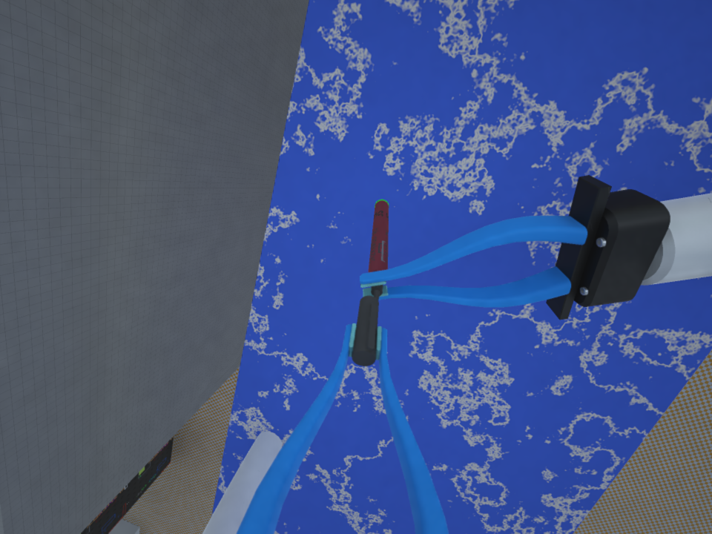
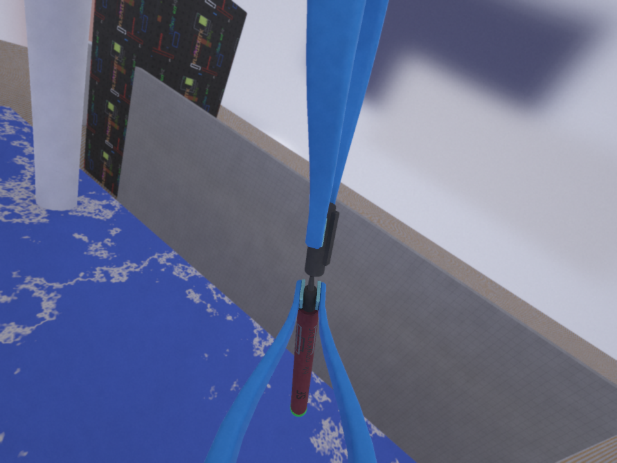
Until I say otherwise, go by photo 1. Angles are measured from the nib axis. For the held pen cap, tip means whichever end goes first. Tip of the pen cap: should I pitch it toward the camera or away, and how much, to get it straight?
Toward, 2°
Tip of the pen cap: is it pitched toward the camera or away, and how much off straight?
Away, 2°
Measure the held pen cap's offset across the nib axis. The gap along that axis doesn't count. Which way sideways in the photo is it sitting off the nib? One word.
left
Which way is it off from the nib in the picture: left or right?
Left
